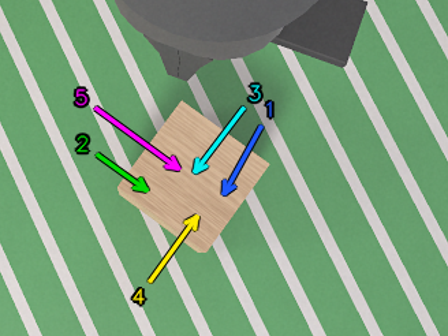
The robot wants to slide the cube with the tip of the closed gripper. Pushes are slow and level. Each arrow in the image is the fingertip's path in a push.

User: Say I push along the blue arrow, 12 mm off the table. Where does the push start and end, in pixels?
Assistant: From (261, 126) to (224, 193)

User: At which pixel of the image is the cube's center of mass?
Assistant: (190, 180)

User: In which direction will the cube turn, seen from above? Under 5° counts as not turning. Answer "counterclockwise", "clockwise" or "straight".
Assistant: clockwise
